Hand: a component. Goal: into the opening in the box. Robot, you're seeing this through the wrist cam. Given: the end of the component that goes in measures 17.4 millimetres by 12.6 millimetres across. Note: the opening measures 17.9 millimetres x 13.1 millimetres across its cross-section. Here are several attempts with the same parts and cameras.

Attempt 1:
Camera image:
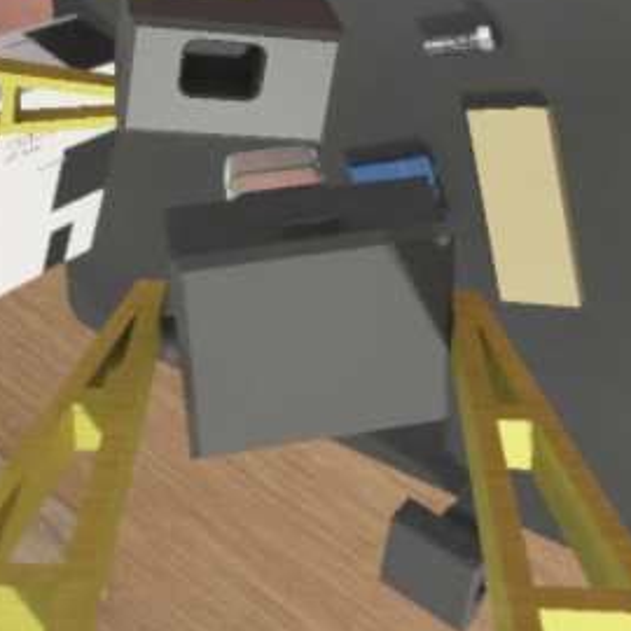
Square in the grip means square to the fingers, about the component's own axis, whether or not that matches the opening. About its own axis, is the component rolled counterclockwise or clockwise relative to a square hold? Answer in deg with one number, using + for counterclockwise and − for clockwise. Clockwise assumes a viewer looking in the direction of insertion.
4.0

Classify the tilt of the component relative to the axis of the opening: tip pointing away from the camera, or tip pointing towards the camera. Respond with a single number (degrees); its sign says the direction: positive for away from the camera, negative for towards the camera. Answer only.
0.0

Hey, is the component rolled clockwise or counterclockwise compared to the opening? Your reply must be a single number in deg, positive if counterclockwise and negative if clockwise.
11.6

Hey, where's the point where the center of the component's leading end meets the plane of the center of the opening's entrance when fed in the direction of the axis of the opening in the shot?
(242,79)

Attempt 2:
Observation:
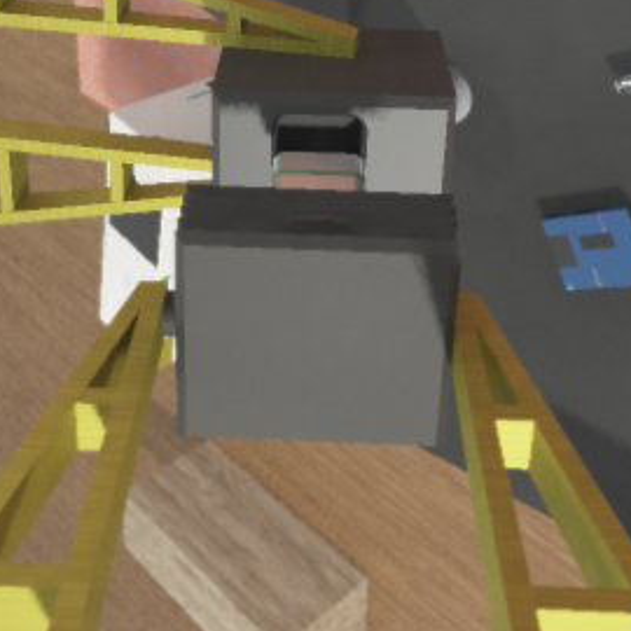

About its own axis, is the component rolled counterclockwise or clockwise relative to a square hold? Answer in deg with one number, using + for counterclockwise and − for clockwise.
0.0

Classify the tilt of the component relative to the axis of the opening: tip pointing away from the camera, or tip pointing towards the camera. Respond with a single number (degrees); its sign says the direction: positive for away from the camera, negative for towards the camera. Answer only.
0.0

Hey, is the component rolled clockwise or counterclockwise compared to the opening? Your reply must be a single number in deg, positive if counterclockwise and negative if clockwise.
0.0

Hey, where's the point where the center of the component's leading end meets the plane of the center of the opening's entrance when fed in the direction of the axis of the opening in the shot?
(318,146)

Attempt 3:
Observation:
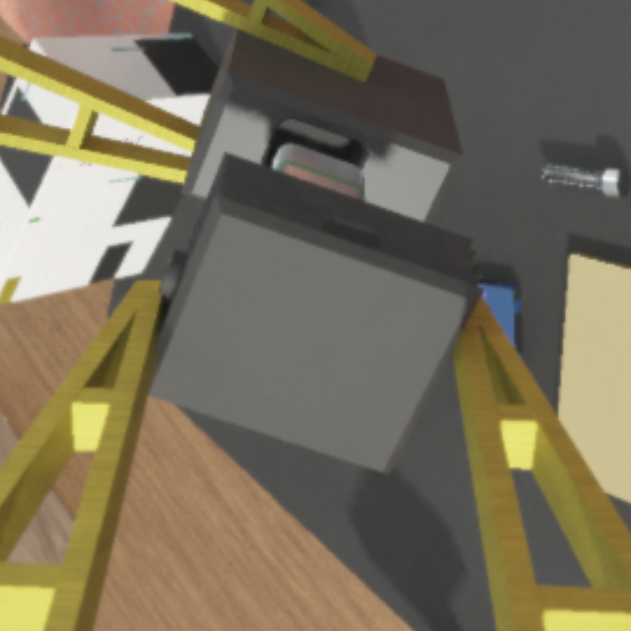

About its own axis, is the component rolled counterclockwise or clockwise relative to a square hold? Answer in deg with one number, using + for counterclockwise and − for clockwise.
-19.2

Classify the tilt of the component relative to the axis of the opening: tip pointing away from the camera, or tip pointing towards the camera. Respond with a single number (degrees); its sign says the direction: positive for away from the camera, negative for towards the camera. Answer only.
0.1

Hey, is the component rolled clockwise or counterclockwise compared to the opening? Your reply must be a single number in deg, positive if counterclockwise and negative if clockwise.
0.0

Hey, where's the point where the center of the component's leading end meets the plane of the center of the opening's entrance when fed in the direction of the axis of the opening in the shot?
(314,160)

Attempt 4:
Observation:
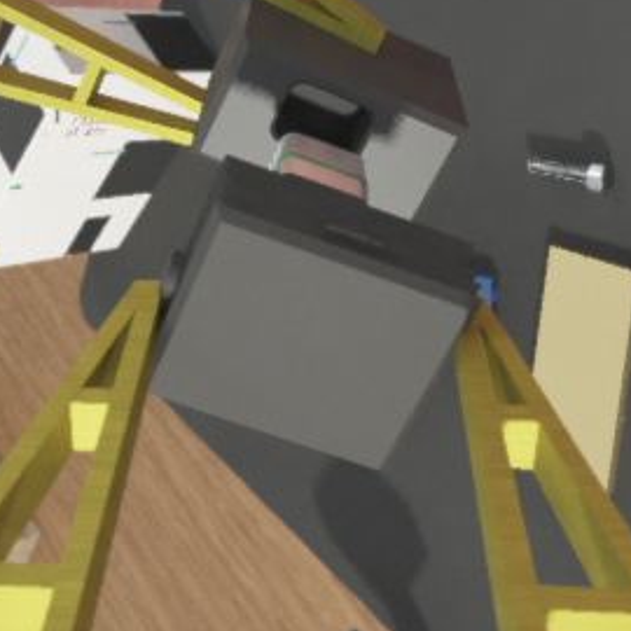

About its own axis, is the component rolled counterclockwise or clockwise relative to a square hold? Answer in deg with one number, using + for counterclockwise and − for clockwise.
-20.0

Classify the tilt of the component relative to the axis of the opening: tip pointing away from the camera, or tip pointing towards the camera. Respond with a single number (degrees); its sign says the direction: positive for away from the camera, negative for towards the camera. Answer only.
-3.6

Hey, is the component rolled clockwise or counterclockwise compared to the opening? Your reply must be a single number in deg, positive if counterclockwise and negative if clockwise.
2.8

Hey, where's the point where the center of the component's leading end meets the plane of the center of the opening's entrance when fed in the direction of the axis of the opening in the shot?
(317,137)
